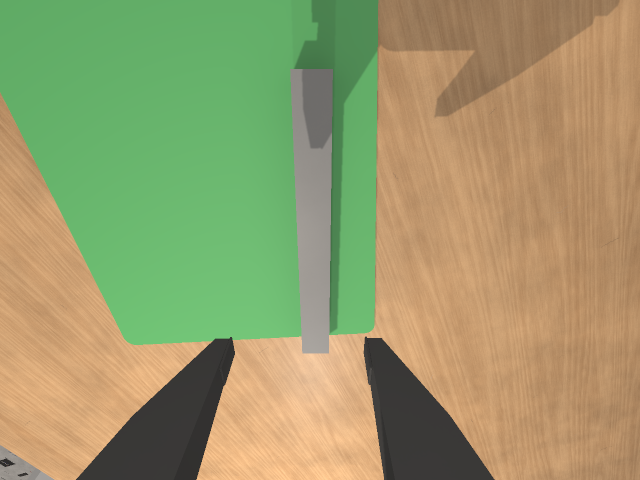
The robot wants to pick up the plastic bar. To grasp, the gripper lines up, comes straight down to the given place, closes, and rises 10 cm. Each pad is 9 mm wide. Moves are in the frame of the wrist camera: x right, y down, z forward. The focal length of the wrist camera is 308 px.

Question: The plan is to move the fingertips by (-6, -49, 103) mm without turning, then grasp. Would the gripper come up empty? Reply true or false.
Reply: false

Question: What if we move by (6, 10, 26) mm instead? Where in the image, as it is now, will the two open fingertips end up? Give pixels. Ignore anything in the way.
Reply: (260, 346) and (367, 345)

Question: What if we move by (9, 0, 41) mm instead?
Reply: (271, 319) and (369, 318)

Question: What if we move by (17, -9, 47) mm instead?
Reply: (287, 300) and (382, 299)
